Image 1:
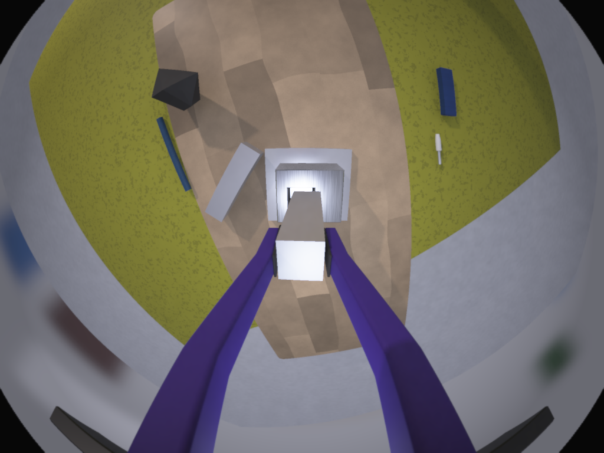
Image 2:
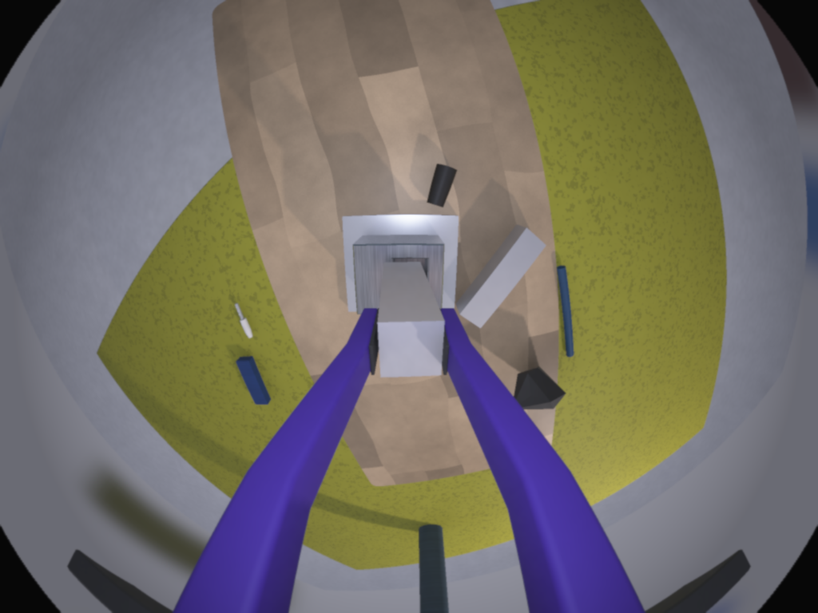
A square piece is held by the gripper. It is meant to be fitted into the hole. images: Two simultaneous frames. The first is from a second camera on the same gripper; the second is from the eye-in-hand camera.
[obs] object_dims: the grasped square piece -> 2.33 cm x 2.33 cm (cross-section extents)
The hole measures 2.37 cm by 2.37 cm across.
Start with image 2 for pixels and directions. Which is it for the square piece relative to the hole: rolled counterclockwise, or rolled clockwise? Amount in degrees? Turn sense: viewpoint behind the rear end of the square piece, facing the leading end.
0°
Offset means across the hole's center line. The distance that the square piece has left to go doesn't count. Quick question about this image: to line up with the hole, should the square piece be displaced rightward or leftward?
It should be displaced rightward.
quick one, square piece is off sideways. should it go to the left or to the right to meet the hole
to the right
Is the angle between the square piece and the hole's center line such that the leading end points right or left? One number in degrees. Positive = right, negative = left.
-3
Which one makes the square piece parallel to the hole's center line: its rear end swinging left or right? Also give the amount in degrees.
Left, 3°
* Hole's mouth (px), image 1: x=301, y=200
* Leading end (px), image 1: x=307, y=203
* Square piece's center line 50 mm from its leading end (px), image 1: x=304, y=228
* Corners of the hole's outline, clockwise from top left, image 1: x=287, y=188, x=314, y=188, x=313, y=212, x=288, y=212
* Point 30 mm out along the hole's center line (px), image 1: x=301, y=212
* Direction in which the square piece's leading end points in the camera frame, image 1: [0.06, -0.42, 0.91]
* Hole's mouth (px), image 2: x=410, y=276
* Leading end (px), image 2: x=402, y=279
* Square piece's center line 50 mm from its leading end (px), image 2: x=405, y=309
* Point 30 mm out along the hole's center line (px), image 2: x=410, y=290
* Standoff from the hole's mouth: 8 mm
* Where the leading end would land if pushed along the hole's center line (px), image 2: x=402, y=275
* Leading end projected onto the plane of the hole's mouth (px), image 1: x=306, y=200
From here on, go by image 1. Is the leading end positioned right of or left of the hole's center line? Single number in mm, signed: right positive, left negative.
5
